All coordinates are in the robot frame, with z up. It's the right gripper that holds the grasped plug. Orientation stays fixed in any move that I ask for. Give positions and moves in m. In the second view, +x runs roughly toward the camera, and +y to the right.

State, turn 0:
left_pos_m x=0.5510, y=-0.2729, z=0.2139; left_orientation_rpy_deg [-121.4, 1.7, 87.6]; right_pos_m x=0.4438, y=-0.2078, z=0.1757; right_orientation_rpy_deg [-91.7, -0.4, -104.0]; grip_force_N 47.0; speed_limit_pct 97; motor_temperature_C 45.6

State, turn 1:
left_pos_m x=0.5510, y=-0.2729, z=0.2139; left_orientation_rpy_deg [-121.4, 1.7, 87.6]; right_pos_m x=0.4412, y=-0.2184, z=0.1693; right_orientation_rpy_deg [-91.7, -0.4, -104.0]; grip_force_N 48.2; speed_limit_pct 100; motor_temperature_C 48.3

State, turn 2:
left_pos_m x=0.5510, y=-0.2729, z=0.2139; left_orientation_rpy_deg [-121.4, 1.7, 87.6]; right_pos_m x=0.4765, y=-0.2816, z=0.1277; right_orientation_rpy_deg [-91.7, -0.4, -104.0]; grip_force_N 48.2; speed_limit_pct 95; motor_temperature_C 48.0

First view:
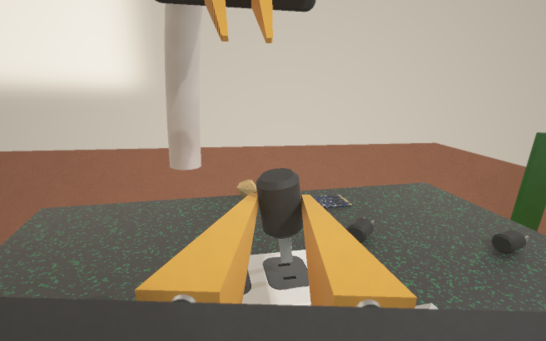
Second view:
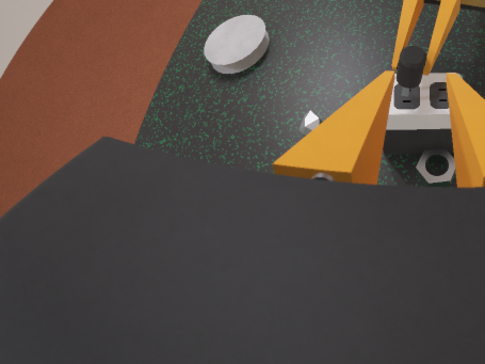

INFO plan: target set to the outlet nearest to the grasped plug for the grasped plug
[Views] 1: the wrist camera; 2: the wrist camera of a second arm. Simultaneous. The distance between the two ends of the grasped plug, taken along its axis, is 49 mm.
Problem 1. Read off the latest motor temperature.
48.0 C
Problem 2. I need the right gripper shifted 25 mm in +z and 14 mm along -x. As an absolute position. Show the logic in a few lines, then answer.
Now at x=0.4765, y=-0.2816, z=0.1277
Move by x=-0.0140, y=0.0000, z=0.0250
x: 0.4765 - 0.0140 = 0.4625
y: -0.2816 + 0.0000 = -0.2816
z: 0.1277 + 0.0250 = 0.1527
=> x=0.4625, y=-0.2816, z=0.1527
